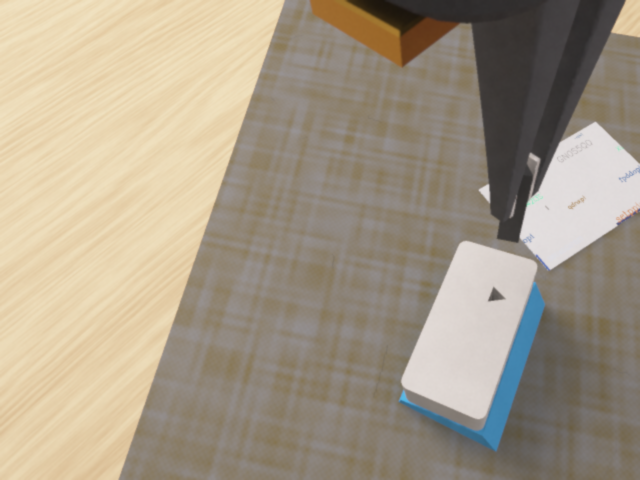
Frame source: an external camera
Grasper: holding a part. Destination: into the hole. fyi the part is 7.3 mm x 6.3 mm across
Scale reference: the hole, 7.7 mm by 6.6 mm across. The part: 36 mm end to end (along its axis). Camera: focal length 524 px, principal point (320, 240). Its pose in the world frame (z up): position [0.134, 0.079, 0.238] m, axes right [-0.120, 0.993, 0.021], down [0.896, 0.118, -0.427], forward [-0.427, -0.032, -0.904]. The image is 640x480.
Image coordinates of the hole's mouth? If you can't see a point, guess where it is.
(495, 295)

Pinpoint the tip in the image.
(508, 236)

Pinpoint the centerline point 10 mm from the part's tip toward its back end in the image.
(511, 219)

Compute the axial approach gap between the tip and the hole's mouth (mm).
44 mm

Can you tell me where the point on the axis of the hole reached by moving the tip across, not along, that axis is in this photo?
(503, 240)

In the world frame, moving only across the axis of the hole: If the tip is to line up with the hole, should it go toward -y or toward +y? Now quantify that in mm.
-y, 2 mm

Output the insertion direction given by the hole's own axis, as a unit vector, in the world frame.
[0.09, 0.25, -0.96]

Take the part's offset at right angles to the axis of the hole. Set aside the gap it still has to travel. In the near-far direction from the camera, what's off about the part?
It's too far from the camera.

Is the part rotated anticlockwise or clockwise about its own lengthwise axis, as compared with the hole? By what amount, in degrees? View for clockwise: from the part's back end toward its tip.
Clockwise, 23°

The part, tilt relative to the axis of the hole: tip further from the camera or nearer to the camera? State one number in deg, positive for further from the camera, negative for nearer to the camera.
-1

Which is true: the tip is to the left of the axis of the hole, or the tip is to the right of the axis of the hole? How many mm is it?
Right, 1 mm

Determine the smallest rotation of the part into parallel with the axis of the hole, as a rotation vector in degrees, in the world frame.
[2, 1, 0]

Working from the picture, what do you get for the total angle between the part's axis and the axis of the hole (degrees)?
2°

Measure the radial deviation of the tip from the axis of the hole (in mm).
3 mm
